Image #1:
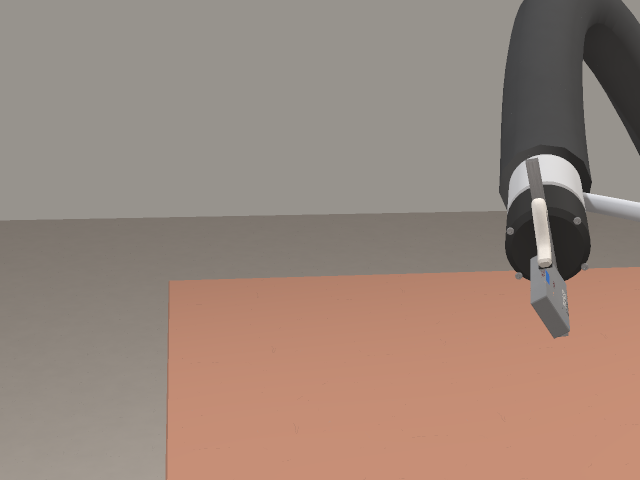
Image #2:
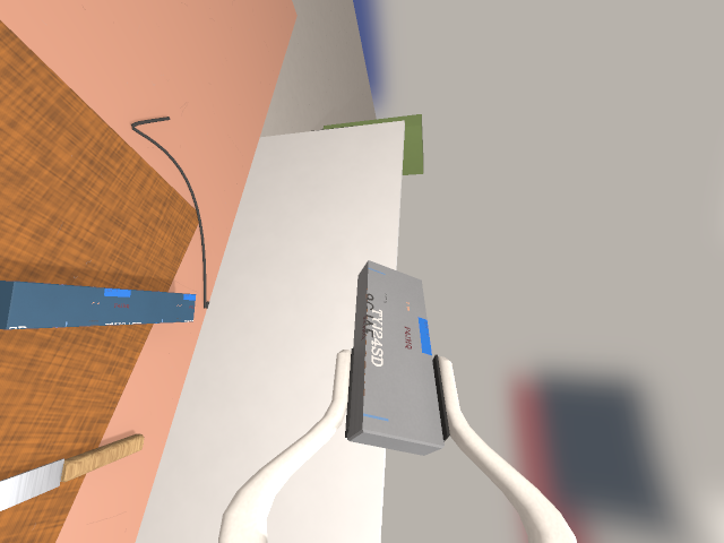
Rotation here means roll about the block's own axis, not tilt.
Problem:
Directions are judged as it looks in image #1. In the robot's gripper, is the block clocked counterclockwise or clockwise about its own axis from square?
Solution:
Counterclockwise
